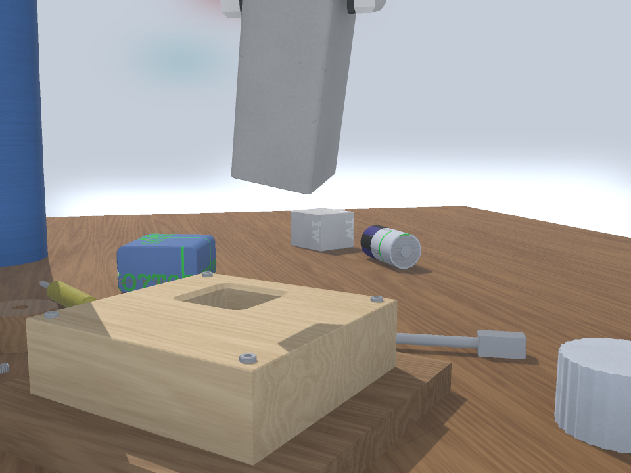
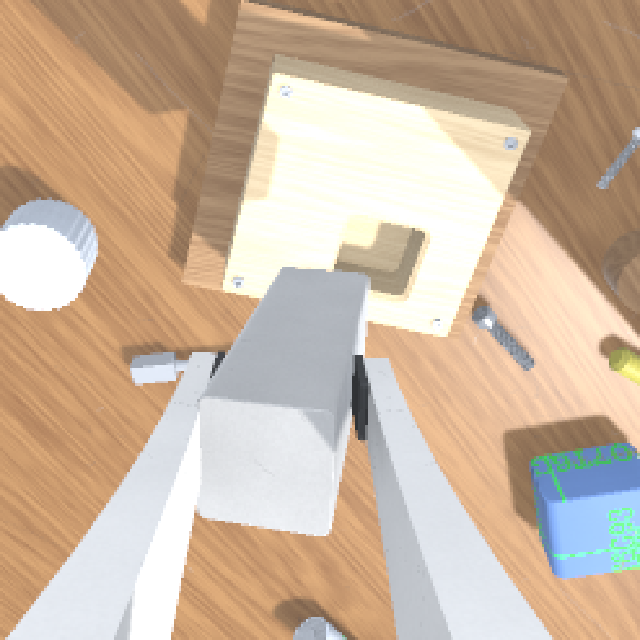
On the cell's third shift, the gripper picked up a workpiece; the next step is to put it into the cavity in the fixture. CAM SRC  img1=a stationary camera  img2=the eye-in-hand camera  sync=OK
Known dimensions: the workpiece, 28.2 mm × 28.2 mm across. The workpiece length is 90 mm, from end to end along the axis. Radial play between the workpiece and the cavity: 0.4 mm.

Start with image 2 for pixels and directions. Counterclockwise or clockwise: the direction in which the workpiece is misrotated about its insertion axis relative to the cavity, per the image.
counterclockwise

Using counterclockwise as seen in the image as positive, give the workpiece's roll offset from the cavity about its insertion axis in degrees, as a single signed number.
13

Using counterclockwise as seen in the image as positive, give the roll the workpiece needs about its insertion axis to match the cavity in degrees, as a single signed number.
-13

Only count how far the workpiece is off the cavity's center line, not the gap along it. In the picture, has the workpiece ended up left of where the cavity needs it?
Yes

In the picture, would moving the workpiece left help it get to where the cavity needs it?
No

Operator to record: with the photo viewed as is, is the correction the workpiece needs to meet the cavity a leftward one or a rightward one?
Rightward

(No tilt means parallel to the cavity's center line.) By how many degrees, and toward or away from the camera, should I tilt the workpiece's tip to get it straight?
14 degrees, toward the camera.

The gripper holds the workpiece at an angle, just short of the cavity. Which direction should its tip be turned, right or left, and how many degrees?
Left, 8 degrees

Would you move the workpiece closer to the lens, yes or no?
No

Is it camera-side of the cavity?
Yes.
